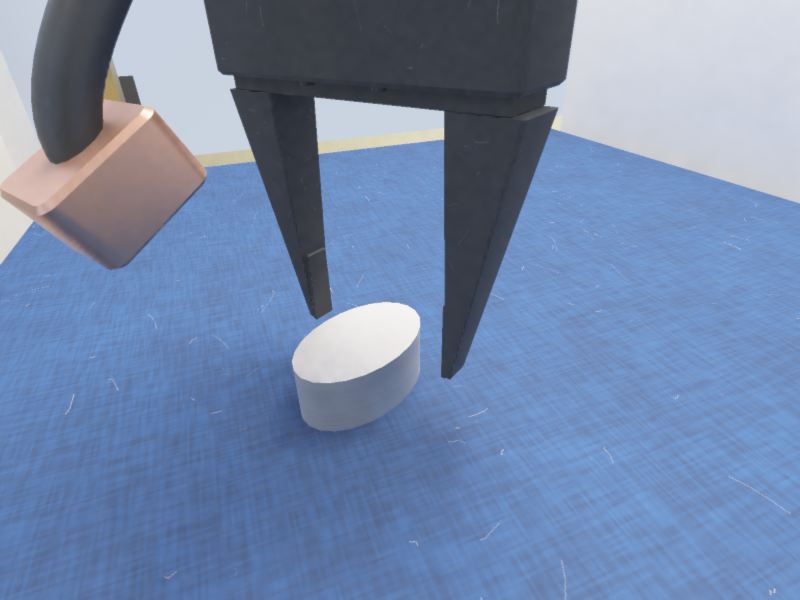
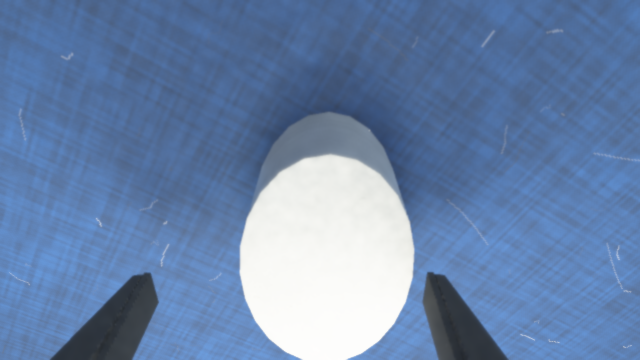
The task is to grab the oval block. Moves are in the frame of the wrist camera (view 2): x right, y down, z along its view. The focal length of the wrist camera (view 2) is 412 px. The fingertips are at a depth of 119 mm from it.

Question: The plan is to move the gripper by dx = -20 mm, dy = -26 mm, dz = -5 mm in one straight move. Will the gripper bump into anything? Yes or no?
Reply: Yes

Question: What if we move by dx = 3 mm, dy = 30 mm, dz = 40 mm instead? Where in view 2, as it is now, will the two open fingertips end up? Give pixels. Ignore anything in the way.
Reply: (204, 337) and (406, 337)

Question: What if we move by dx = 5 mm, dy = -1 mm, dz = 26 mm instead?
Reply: (197, 264) and (418, 264)
